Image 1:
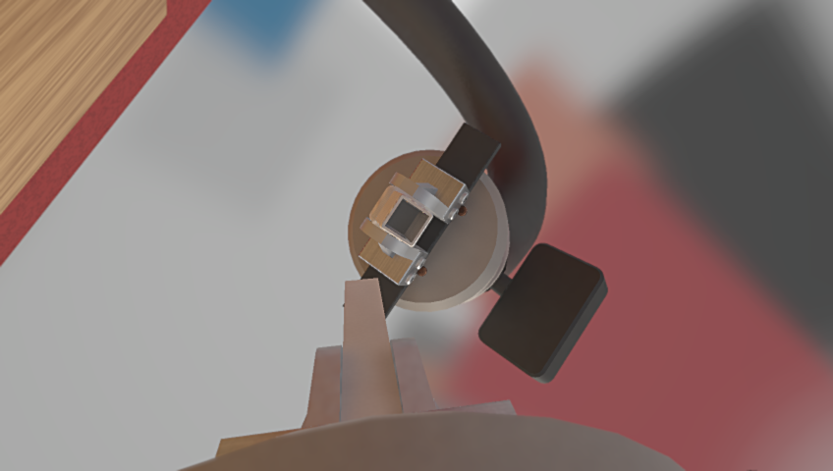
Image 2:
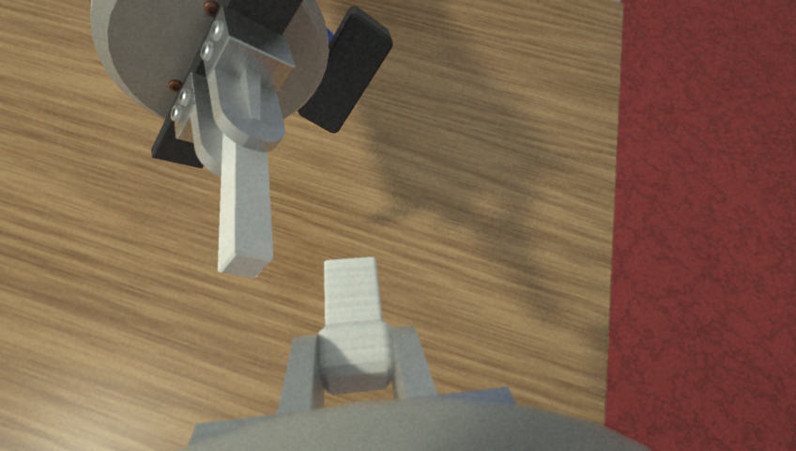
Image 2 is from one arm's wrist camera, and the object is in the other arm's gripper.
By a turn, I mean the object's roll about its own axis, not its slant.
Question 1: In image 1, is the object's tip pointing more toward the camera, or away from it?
Away
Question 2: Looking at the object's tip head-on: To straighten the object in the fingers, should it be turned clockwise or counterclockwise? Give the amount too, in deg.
0°
